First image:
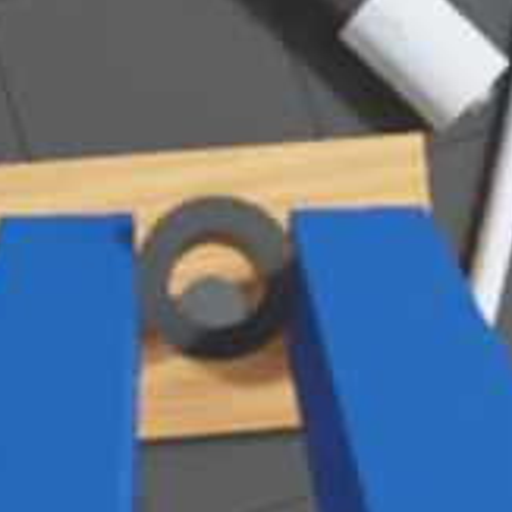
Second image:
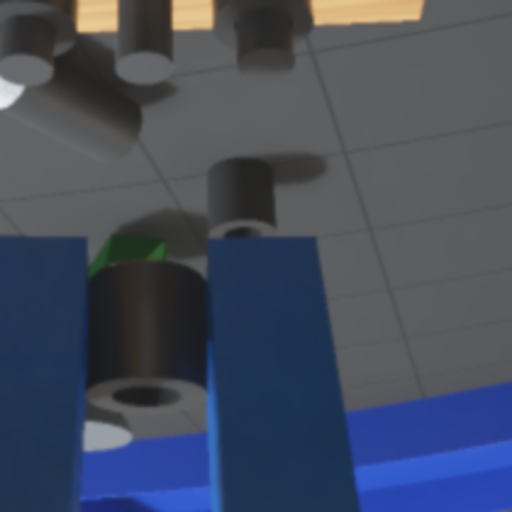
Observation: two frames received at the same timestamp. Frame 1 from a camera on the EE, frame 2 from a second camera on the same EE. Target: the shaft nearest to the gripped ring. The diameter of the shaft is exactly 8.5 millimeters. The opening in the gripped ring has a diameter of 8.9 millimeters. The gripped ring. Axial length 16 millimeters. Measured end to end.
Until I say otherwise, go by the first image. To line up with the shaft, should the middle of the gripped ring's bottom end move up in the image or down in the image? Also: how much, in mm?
0 mm
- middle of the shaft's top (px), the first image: (211, 309)
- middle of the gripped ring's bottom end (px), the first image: (213, 288)
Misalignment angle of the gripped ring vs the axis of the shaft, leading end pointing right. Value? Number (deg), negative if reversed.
0.0
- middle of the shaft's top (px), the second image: (144, 68)
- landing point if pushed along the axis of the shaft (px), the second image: (148, 70)
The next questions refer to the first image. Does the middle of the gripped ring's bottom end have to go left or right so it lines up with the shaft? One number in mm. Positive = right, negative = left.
1
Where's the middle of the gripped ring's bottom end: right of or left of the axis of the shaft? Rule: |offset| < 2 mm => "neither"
neither
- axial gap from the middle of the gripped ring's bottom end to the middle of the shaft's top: 34 mm
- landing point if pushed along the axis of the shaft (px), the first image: (206, 305)
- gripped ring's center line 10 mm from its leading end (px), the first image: (215, 282)
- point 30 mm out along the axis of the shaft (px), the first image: (217, 295)
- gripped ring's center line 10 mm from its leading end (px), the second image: (147, 352)
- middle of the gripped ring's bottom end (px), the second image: (147, 281)
